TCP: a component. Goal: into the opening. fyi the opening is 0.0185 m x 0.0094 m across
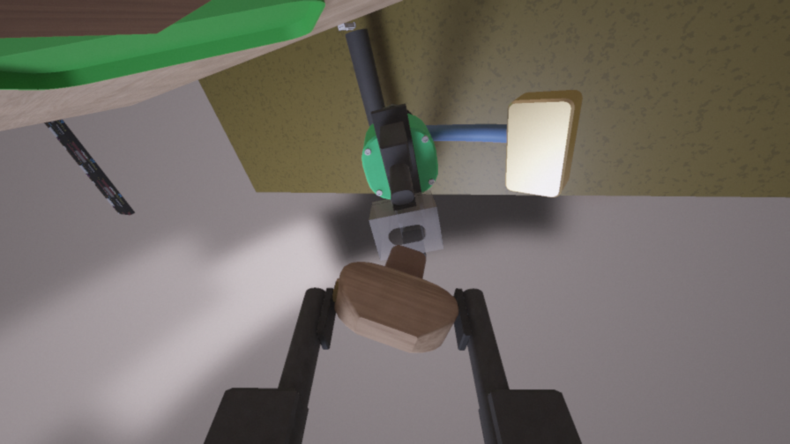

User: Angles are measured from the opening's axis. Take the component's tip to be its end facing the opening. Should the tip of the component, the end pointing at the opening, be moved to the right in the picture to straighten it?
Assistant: No
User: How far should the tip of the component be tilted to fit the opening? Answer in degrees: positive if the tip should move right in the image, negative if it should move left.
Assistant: -12.5°
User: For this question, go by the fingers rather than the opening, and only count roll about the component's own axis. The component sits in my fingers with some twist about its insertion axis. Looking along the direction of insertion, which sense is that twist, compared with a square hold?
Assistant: Clockwise
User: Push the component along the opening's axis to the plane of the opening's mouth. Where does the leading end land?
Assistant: (407, 240)
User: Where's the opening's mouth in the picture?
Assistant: (407, 235)
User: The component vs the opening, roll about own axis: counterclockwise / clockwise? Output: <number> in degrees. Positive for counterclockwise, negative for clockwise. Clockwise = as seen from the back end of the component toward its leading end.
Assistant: -26.8
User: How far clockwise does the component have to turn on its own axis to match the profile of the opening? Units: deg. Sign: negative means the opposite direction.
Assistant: -26.8
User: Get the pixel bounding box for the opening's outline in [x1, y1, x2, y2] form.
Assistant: [388, 224, 426, 245]
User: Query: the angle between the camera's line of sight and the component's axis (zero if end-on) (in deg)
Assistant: 35.7°
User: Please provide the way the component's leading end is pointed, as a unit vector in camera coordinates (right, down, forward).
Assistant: [0.21, -0.46, 0.86]
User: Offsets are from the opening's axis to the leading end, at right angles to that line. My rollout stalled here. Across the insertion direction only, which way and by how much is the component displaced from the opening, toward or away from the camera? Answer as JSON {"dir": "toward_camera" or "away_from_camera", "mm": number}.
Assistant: {"dir": "away_from_camera", "mm": 2.8}
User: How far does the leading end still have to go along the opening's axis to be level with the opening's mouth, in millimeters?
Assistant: 13.1 mm
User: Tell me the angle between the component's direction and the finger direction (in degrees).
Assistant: 17.9°
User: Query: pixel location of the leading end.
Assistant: (408, 254)
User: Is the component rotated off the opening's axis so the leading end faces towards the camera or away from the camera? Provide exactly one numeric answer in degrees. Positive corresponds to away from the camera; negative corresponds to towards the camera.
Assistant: -1.2
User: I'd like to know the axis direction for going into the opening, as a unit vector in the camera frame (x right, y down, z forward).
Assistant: [-0.01, -0.43, 0.90]
